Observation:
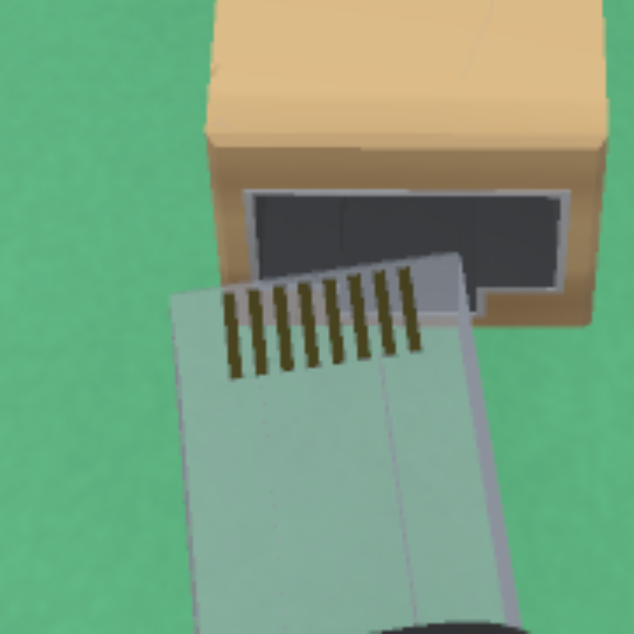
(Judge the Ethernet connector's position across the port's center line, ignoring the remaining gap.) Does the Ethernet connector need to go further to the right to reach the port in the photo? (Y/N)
Y

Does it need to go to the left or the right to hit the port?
right

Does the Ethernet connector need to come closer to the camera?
Yes.

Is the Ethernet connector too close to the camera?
No.

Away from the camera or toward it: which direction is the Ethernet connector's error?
Away from the camera.

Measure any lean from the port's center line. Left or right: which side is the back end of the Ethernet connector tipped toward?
Right

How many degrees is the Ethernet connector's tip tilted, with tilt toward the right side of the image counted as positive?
-9°

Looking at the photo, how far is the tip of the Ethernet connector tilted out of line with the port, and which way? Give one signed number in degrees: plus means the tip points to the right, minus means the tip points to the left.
-9°
